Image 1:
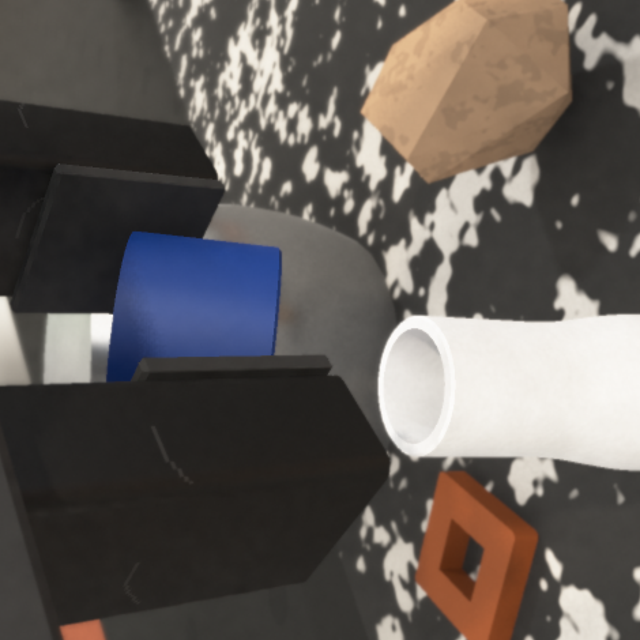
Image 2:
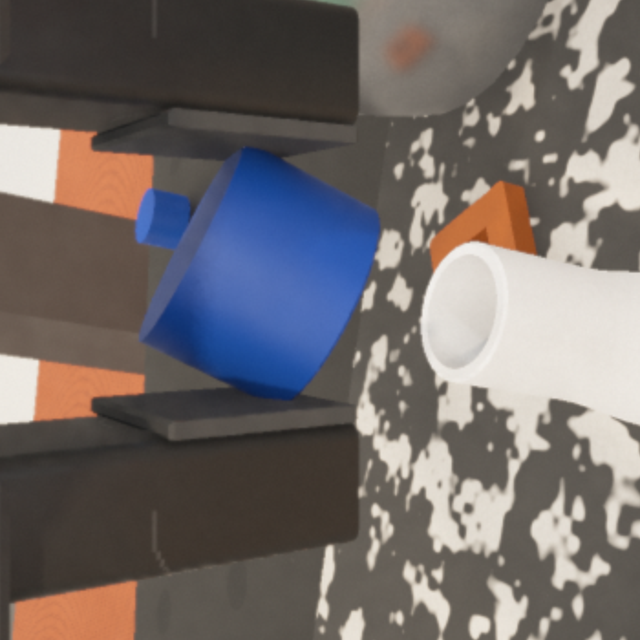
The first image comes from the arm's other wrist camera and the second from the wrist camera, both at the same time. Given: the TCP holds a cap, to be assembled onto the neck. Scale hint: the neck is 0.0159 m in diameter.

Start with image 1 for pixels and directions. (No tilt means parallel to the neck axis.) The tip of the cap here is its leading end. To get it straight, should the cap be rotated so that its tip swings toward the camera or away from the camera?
Away from the camera
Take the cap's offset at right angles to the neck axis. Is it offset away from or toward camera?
Toward
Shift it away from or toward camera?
Away
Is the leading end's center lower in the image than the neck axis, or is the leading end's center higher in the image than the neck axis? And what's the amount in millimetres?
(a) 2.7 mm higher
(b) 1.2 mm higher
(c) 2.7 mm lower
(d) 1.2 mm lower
a
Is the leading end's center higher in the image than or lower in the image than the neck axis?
Higher
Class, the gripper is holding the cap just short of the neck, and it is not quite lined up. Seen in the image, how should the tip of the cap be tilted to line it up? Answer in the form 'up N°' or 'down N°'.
up 5°
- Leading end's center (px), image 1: (268, 355)
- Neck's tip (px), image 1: (412, 385)
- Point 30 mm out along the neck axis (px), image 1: (154, 378)
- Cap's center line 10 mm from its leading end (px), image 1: (167, 344)
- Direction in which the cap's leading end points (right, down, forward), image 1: [0.99, 0.11, 0.00]
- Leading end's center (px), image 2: (323, 307)
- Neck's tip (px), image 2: (460, 311)
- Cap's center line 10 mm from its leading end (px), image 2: (231, 260)
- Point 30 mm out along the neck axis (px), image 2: (211, 262)
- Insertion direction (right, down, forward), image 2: [0.89, 0.18, 0.42]
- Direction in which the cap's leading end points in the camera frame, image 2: [0.87, 0.45, 0.20]
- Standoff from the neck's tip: 20.5 mm
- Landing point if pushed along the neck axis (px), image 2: (494, 339)
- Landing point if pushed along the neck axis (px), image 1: (447, 362)
